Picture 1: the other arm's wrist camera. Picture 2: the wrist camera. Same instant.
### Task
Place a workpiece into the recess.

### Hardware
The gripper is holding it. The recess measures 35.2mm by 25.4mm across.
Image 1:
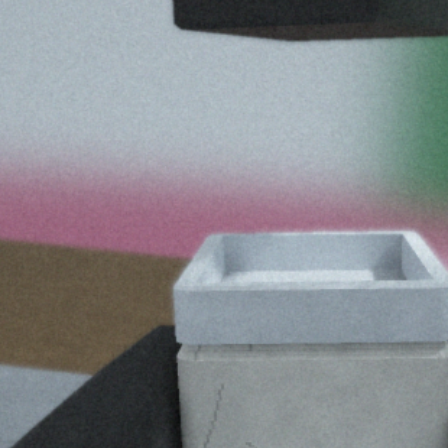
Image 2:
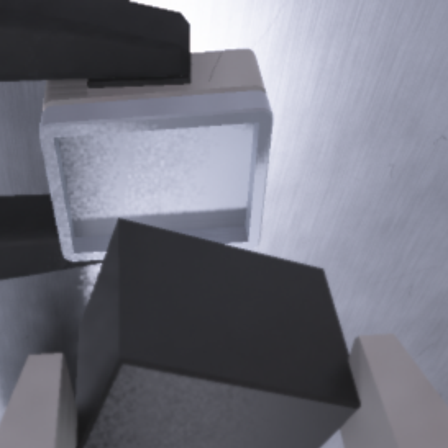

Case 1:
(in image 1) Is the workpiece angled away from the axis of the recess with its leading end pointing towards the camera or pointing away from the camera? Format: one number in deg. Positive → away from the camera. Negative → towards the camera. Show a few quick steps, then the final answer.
If it were straight, the workpiece would be seen about 93° from end-on
It's seen about 93° from end-on
Its rear end leans 93 - 93 = 0°
Answer: 0
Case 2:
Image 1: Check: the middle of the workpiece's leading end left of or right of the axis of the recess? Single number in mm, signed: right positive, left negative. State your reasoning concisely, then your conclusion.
Leading end at (326, 33), recess at (313, 254)
Gap along the axis ≈ 26.0 mm
Pushed straight in, it lands at (327, 248)
Its miss has a component of 14.2 px right
Scale that way ≈ 7.88 px/mm
Offset = 14.2 / 7.88 = 1.8 mm
Answer: 1.8
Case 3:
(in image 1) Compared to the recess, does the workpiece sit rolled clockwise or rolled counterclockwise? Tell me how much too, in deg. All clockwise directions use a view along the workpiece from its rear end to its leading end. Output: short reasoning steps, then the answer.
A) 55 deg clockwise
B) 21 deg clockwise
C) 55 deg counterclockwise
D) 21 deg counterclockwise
Across its leading end, its midline runs from (242, 36) to (415, 30)
Matched to the recess, that would run from (234, 35) to (418, 32)
So it's rolled about 21° clockwise
Answer: B
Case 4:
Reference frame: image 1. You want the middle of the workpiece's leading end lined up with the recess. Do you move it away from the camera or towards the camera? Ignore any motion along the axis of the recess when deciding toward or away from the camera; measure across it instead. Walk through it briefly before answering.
Image 1: leading end at (326, 33), recess at (313, 254)
Image 2: leading end at (195, 296), recess at (158, 193)
Let g be the gap along the axis, d the offset away from image 1's camera, and s the offset to the right in image 1
s ≈ 1.8 mm
In image 1 it looks 26.5 mm out along the axis: 0.99 g + 0.16 d = 26.5
In image 2 it looks 4.9 mm across the axis (right is positive): 1.0 d - 0.04 s = 4.9
Solving: g = 26.0 mm, d = 5.0 mm
Answer: towards
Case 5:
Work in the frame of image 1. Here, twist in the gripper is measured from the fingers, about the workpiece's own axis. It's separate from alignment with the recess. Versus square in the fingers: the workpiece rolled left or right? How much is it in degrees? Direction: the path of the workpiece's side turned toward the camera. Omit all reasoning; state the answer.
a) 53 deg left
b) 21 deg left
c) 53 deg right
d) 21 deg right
b
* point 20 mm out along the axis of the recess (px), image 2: (163, 265)
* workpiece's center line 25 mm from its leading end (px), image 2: (209, 421)
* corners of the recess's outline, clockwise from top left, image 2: (53, 137), (259, 122), (248, 242), (74, 253)
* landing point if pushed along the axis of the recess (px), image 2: (184, 200)
